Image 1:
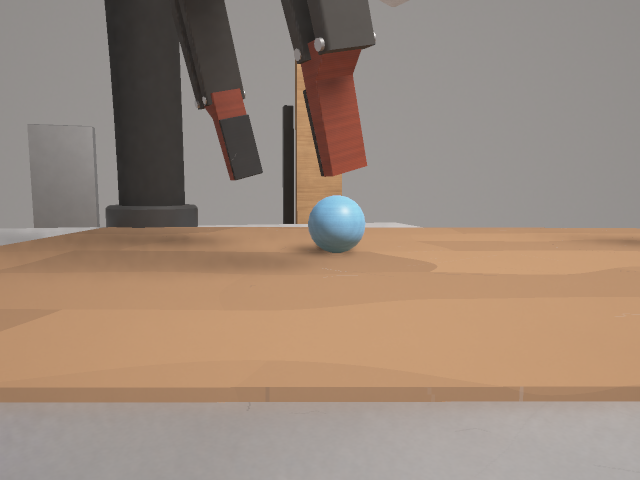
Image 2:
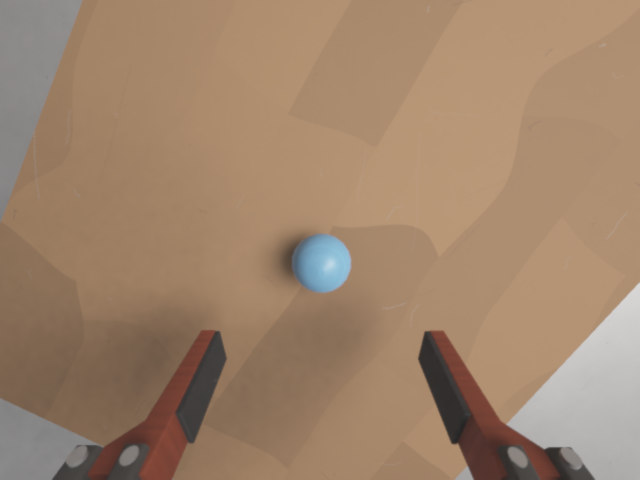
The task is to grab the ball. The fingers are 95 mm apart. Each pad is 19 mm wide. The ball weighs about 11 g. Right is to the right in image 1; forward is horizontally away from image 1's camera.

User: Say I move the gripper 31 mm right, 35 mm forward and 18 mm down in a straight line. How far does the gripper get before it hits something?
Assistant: All the way
